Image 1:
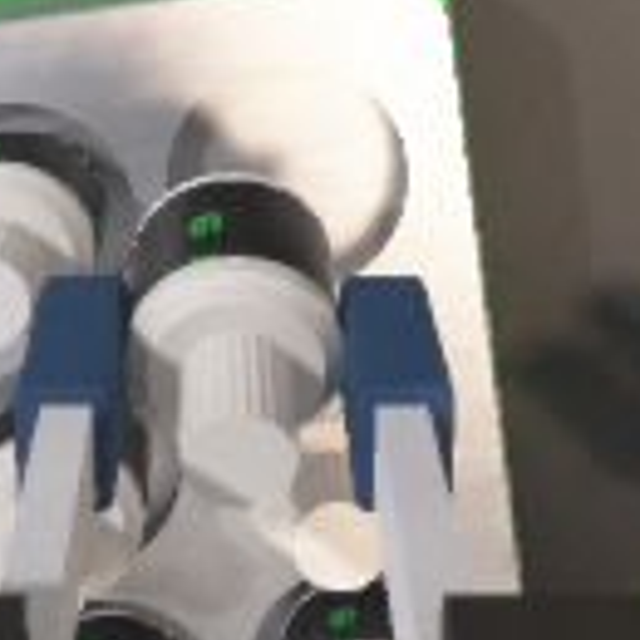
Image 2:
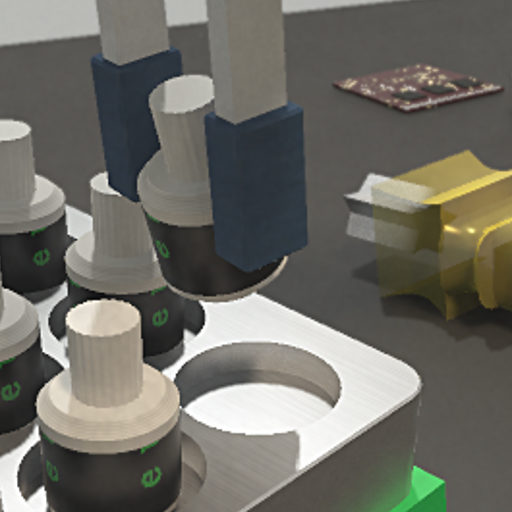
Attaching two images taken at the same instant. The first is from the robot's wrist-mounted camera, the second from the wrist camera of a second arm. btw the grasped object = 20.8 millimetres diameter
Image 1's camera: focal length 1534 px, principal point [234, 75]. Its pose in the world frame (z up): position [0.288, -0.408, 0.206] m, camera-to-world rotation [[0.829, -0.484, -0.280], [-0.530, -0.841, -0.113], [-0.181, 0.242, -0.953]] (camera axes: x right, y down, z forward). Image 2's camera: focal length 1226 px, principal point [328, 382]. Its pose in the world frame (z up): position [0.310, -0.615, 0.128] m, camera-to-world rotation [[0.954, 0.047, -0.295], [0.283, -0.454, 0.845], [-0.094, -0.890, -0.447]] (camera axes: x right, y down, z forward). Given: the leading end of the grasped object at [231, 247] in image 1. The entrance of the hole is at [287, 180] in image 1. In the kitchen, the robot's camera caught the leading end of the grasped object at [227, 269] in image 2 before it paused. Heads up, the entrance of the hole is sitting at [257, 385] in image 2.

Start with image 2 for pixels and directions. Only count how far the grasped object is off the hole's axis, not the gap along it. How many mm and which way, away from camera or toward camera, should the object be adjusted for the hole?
4.3 mm toward the camera.

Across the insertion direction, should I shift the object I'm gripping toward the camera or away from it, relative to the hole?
I should shift it toward the camera.

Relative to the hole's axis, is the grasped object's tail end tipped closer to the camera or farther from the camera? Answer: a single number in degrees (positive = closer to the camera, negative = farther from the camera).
10.4

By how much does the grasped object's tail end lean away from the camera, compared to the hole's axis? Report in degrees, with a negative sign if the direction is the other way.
-10.4
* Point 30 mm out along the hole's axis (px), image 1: [297, 267]
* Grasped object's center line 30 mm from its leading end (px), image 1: [238, 439]
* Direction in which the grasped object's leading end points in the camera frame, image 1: [-0.02, -0.46, 0.89]
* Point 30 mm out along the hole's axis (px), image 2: [260, 226]
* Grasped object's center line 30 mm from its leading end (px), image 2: [188, 111]
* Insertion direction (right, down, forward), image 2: [-0.05, 0.83, 0.55]
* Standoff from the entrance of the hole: 20.0 mm
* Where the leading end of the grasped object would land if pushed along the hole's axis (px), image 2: [227, 371]
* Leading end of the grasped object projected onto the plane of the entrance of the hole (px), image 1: [231, 192]
